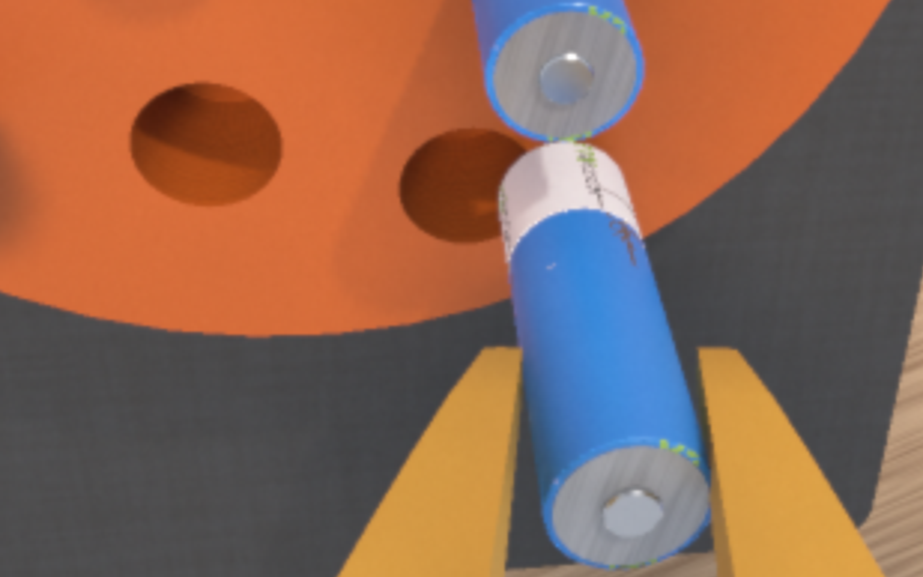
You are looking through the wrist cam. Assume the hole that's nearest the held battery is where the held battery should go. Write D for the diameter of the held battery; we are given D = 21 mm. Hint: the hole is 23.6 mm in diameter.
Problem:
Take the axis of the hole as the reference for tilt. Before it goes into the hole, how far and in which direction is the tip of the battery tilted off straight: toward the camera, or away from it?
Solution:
3° away from the camera

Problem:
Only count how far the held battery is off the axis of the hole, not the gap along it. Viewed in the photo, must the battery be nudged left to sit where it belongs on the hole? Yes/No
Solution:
Yes

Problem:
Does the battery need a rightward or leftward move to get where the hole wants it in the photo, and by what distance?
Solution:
Leftward, 15 mm

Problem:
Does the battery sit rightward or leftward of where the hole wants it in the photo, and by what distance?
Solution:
Rightward, 15 mm
